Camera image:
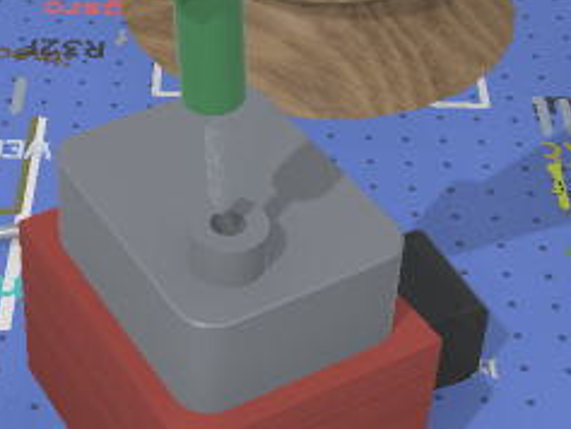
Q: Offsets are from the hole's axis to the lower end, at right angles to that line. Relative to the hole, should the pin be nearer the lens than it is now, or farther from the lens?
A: Farther

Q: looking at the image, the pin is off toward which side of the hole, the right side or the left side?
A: the left side

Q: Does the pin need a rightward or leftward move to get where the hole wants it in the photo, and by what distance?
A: Rightward, 1.3 mm

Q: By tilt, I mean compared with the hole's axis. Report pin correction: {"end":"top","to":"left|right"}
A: {"end":"top","to":"right"}

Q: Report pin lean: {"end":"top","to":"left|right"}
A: {"end":"top","to":"left"}

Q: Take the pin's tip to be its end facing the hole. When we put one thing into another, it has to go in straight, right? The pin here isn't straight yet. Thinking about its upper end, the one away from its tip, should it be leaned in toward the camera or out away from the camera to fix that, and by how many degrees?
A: Out away from the camera, 6.5 degrees.

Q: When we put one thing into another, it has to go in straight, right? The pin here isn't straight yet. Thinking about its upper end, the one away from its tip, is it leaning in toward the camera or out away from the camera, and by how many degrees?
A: In toward the camera, 6.5 degrees.
